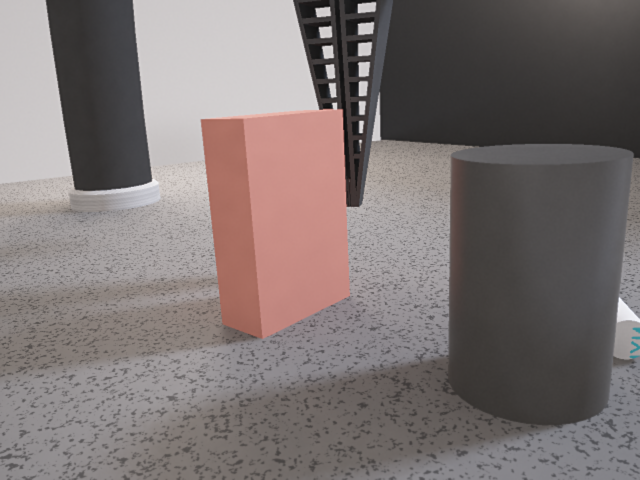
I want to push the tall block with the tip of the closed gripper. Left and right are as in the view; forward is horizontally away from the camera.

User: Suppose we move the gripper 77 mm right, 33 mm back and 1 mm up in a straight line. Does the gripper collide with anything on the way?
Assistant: No
